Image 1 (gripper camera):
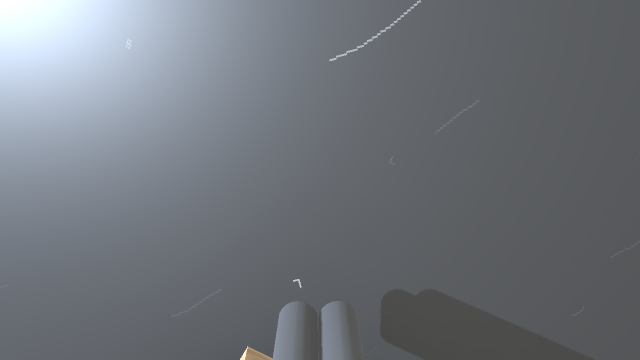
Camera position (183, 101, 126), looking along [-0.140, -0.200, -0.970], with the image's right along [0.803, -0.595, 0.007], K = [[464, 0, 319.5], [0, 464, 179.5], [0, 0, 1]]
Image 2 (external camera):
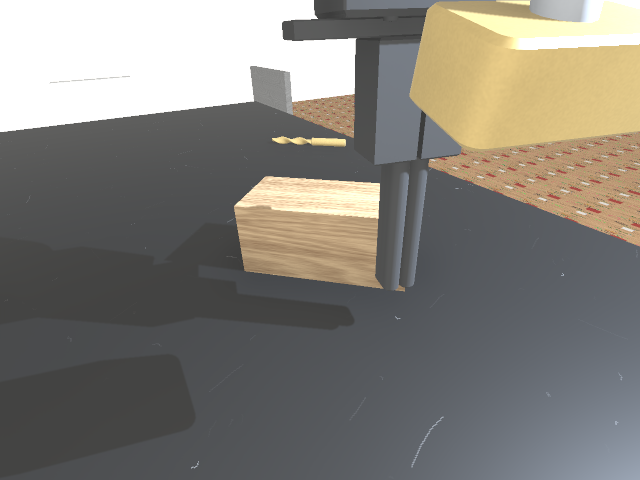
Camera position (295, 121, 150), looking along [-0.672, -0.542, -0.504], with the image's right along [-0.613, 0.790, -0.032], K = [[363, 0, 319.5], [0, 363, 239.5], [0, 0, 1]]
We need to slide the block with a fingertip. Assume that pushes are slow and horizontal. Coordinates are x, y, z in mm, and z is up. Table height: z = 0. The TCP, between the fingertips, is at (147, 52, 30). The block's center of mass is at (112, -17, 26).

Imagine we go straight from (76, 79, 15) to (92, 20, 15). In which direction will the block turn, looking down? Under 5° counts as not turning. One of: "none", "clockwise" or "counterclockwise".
none
